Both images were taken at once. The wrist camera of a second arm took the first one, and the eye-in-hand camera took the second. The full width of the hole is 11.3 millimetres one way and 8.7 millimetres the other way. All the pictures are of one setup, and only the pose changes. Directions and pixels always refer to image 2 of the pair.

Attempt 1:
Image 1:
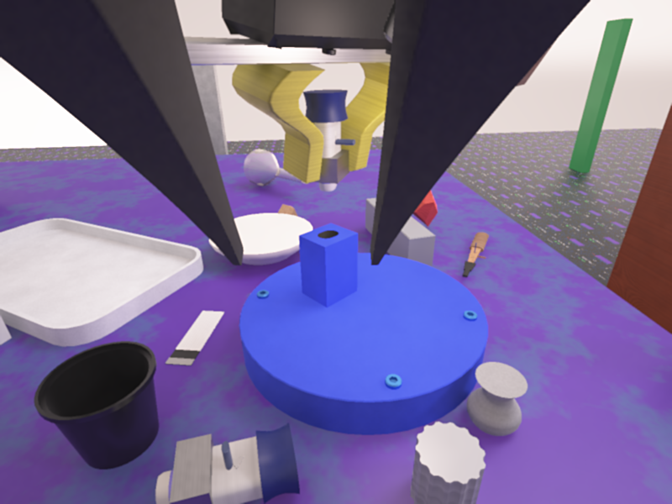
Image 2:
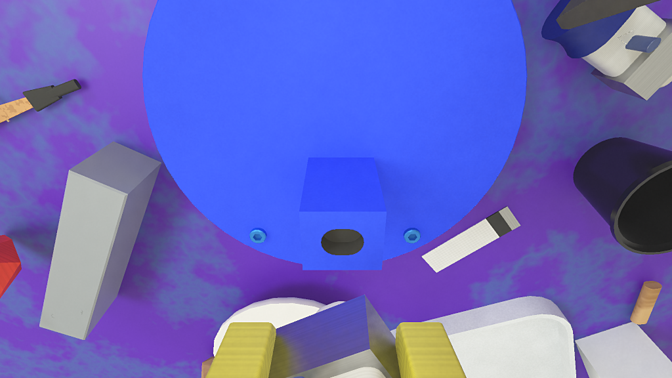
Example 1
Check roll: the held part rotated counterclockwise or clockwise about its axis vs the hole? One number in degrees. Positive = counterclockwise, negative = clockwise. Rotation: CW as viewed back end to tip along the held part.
+29
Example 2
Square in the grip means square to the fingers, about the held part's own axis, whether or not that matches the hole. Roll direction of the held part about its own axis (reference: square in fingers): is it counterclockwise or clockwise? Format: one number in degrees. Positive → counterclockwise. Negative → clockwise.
+29
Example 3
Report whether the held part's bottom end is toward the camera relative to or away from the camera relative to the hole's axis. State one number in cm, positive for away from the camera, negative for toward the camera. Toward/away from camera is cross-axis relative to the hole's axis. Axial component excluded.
+0.11
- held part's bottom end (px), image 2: (336, 314)

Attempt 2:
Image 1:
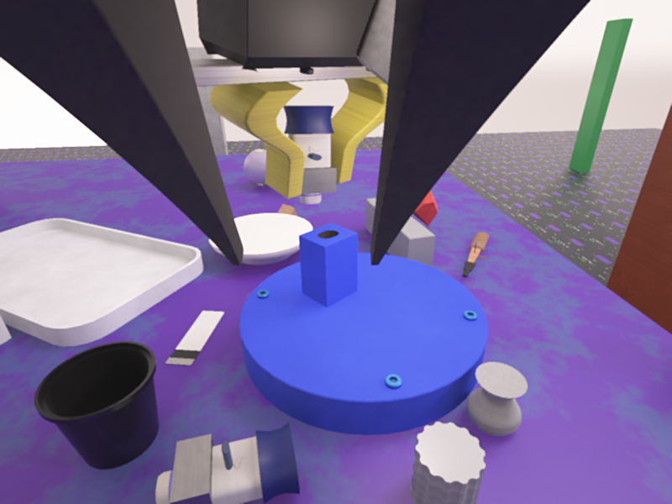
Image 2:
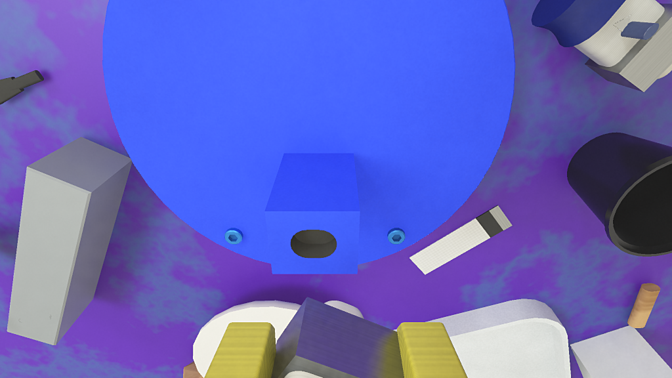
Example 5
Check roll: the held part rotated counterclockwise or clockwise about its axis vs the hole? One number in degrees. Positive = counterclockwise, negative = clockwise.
-26
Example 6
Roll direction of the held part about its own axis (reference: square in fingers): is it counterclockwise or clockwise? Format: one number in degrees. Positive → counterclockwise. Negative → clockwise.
-26
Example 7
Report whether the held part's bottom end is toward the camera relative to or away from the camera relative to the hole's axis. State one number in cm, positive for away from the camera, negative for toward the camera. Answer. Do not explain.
+0.41
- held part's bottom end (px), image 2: (341, 312)

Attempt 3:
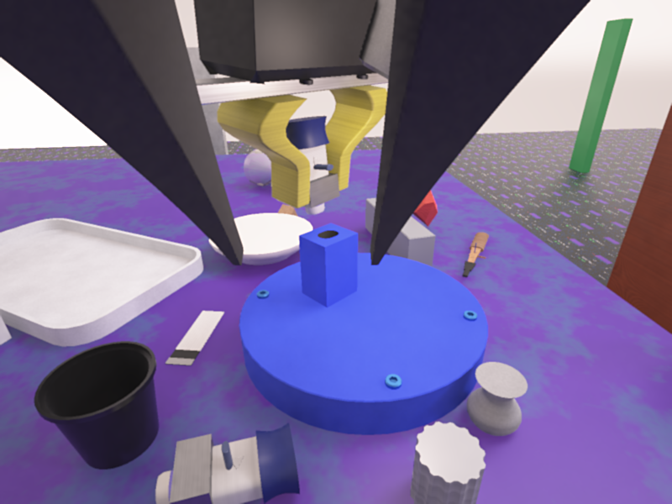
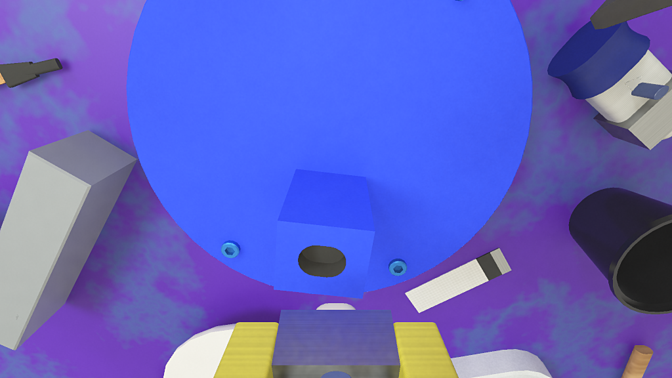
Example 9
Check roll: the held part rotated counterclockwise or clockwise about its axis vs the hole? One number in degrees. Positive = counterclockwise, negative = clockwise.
+7
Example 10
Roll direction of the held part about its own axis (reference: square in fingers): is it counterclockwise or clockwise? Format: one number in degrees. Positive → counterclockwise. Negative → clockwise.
0
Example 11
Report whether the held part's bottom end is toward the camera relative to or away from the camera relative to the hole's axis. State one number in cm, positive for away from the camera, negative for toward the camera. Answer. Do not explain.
+0.45
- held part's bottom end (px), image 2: (336, 314)

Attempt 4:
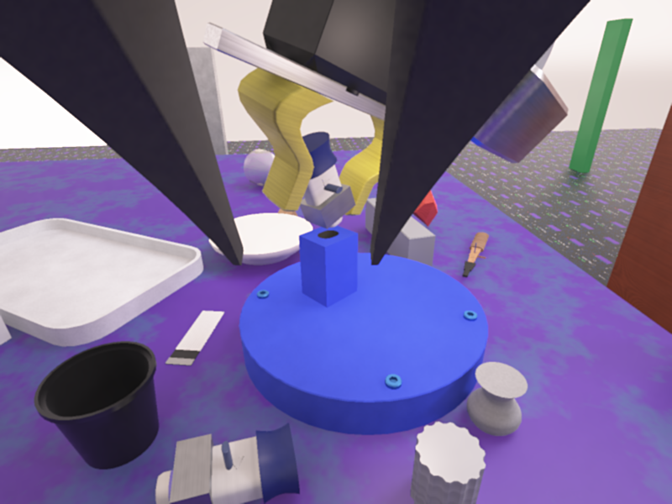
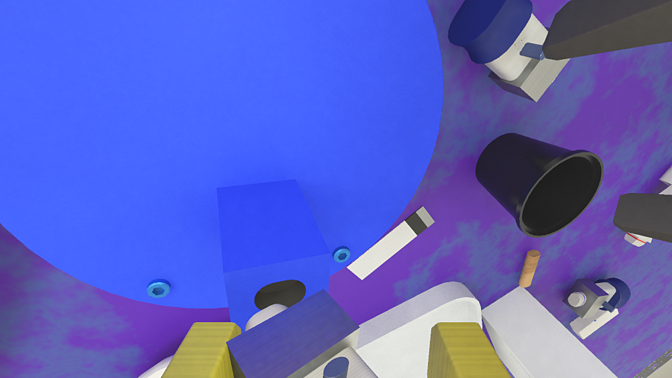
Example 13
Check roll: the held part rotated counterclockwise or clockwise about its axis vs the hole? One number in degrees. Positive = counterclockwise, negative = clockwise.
-1
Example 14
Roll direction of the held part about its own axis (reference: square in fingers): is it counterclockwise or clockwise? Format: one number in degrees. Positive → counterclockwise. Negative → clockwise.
-6
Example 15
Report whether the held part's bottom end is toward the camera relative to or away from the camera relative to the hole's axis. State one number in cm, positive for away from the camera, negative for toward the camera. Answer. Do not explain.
-0.03
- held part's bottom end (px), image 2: (264, 319)
